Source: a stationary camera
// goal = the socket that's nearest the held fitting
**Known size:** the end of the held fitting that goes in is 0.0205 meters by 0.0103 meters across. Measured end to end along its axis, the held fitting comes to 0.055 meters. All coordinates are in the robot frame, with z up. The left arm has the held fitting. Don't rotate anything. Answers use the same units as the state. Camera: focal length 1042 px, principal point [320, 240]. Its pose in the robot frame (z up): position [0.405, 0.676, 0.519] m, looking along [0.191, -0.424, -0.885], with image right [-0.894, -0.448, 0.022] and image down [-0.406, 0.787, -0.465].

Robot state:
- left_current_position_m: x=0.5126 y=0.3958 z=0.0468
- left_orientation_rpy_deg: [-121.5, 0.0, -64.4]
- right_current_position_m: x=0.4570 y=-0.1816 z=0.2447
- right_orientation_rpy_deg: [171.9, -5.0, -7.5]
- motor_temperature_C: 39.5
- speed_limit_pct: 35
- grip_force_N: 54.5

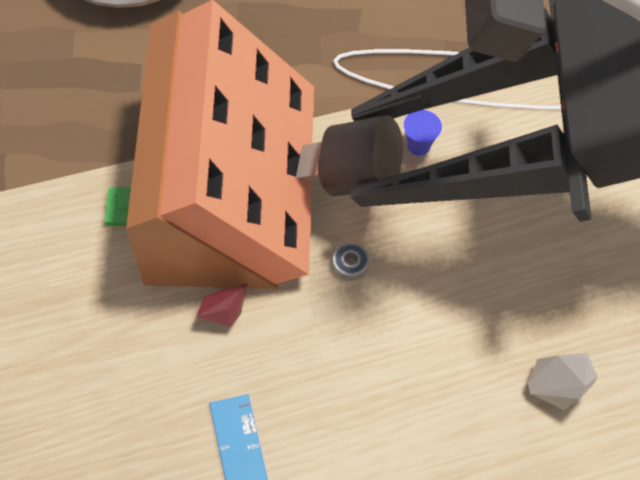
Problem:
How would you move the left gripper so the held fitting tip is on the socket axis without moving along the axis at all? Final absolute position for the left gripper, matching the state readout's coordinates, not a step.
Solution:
x=0.5161 y=0.3980 z=0.0524
